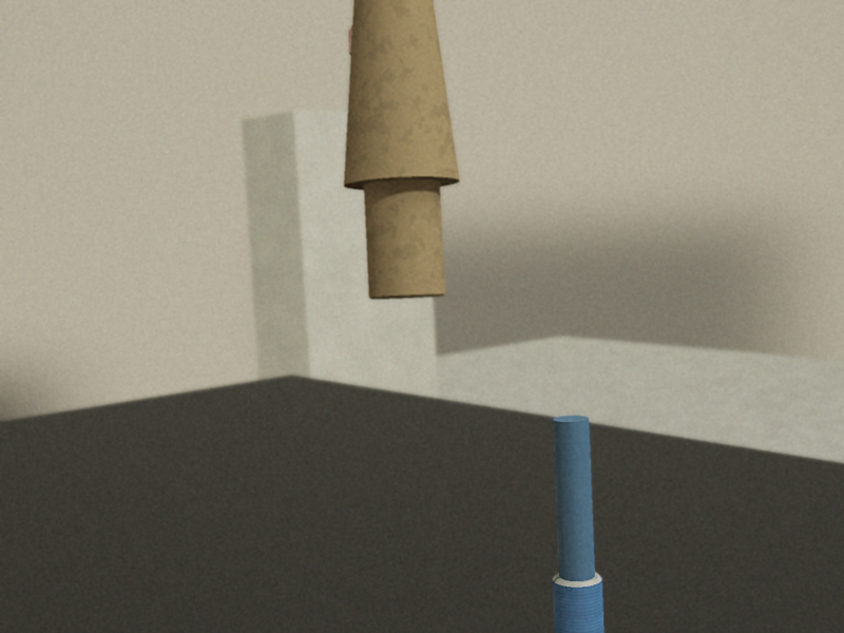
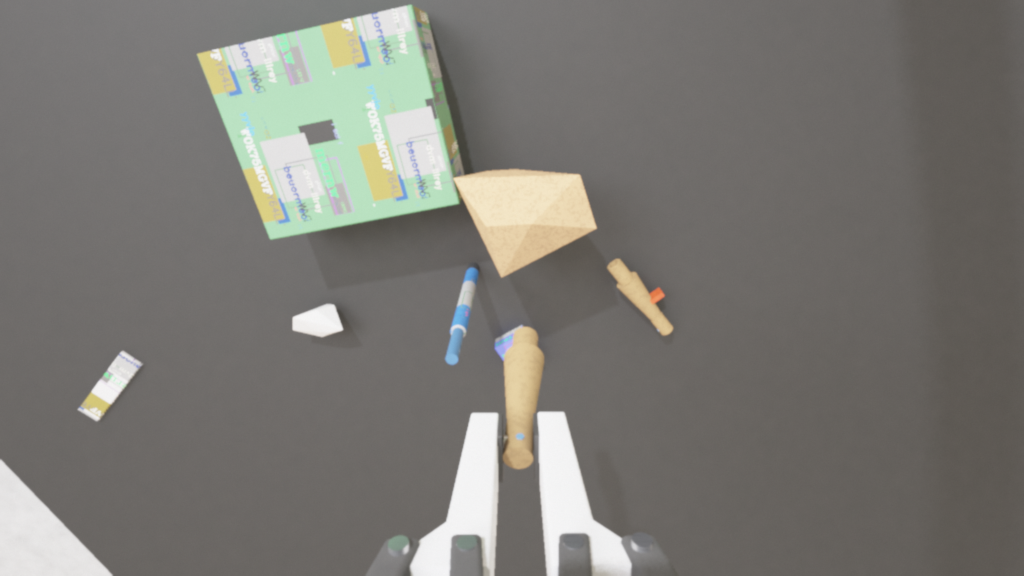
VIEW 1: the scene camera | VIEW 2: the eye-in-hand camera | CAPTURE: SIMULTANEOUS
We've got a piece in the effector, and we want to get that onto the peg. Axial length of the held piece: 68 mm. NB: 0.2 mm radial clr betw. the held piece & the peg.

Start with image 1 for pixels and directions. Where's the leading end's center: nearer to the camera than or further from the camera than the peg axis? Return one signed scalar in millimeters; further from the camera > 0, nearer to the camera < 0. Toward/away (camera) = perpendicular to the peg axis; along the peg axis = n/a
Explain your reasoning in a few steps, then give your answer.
Image 1: leading end at x=407, y=297, peg at x=570, y=418
Image 2: leading end at x=525, y=336, peg at x=451, y=359
Let g be the gap along the axis, d the offset away from image 1's camera, and s the offset to the right in image 1
s ≈ -24.6 mm
In image 1 it looks 17.6 mm out along the axis: 0.98 g + 0.19 d + 0.01 s = 17.6
In image 2 it looks -16.3 mm out along the axis: 0.53 g + 0.84 d - 0.1 s = -16.3
Solving: g = 25.7 mm, d = -38.5 mm
Answer: -38.5
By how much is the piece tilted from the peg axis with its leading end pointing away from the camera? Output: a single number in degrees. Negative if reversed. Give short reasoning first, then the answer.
Leading end at x=407, y=297
30 mm back along its center line: x=397, y=85
If it were straight, that would be at x=395, y=82
The difference has a component of 2.7 px further from the camera
At about 0.82 px/mm, that's 2.7 / 0.82 = 3.3 mm
Its tail end leans asin(3.3 / 30) = 6° that way, so its leading end points nearer to the camera
Answer: -6
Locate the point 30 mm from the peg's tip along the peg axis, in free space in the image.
x=563, y=246
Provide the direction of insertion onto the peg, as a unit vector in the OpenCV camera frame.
[0.05, 0.99, 0.10]
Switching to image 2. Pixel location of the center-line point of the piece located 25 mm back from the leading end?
x=523, y=373
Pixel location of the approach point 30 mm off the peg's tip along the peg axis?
x=443, y=393
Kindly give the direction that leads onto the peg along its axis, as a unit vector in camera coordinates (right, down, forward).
[0.02, -0.39, 0.92]
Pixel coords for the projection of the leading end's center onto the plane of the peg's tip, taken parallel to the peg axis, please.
x=525, y=311
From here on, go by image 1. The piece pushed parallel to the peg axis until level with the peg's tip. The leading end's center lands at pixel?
x=416, y=476
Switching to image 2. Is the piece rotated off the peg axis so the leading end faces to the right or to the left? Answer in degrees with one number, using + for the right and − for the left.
1
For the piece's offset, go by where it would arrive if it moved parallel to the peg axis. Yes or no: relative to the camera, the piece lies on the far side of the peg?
No
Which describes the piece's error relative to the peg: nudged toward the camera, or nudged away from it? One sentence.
It's nudged toward the camera.
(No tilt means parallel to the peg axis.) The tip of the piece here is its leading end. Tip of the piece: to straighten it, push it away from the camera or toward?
Away
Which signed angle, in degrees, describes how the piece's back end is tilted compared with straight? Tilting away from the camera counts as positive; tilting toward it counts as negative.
+6°
